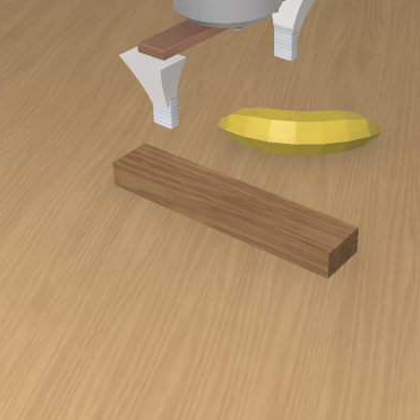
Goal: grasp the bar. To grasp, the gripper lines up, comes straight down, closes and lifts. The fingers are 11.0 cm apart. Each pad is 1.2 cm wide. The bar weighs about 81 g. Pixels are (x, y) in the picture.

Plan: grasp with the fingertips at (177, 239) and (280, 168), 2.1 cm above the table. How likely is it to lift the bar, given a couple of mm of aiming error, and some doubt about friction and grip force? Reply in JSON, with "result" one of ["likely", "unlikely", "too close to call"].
{"result": "too close to call"}
